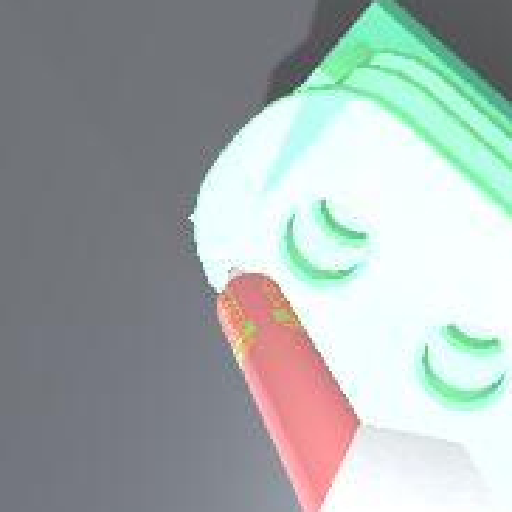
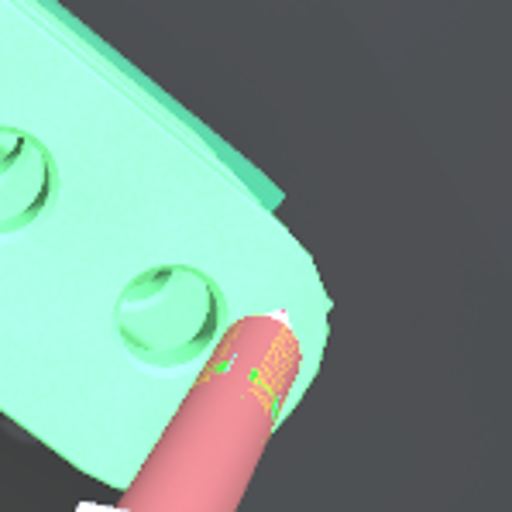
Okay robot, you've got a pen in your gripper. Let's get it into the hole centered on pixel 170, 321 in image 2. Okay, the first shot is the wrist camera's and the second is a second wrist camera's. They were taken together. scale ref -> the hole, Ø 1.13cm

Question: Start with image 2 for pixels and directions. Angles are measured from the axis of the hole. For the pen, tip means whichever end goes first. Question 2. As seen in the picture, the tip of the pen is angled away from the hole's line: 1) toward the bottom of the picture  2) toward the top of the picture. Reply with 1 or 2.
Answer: 1
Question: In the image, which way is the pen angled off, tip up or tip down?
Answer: Tip down
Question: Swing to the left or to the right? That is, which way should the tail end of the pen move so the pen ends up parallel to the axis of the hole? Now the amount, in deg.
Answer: 23 deg right
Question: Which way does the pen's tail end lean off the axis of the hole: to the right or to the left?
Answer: Left
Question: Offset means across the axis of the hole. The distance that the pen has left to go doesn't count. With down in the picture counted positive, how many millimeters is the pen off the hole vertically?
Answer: -2.5 mm
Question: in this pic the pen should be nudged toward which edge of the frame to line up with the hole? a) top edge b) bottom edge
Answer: b
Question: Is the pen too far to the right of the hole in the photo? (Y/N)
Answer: Y
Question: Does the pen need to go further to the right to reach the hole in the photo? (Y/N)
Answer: N
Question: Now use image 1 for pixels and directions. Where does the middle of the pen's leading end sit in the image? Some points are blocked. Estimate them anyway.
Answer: (232,268)
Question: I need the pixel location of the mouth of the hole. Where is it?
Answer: (324,241)
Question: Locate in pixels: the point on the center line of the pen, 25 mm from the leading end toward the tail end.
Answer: (264,329)
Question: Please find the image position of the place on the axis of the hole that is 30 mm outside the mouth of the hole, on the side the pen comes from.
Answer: (274,302)
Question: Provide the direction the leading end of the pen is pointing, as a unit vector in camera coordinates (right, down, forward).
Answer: [-0.24, -0.17, 0.96]
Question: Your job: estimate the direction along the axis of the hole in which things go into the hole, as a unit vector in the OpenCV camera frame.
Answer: [0.16, -0.14, 0.98]
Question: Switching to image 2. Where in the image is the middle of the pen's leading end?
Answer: (283,312)
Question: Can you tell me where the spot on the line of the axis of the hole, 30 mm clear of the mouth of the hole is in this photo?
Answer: (230,421)
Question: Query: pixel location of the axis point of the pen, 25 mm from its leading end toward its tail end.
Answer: (244,384)
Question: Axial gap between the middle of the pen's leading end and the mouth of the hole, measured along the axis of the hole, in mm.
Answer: 6.4 mm
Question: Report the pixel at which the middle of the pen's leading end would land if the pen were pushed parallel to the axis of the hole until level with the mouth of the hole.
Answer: (268,294)
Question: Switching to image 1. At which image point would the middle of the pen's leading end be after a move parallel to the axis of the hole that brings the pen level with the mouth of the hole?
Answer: (244,256)
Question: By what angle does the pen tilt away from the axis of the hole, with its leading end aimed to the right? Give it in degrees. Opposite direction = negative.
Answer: -23
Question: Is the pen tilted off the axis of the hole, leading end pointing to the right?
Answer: No
